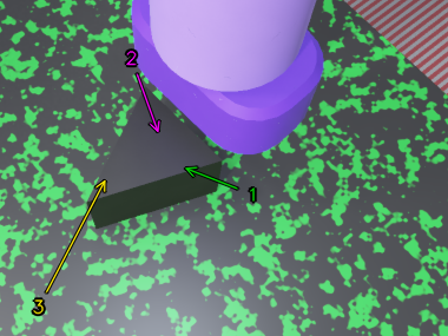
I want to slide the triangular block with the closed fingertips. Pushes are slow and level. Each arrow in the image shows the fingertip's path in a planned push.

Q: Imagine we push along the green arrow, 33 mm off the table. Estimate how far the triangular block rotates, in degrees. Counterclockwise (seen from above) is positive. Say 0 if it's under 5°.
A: 25
